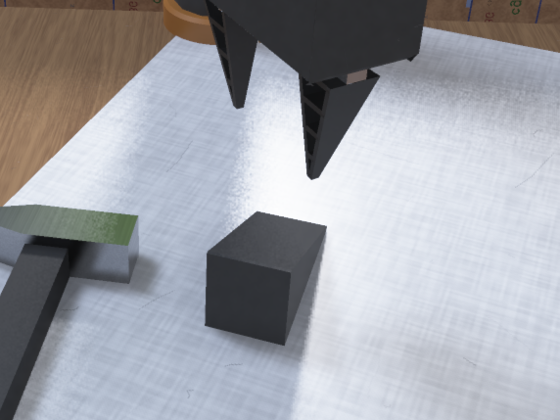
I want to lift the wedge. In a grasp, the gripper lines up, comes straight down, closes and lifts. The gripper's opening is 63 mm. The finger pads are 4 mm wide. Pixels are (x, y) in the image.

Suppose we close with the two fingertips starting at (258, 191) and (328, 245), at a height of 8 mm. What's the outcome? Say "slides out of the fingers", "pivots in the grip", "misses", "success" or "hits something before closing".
slides out of the fingers
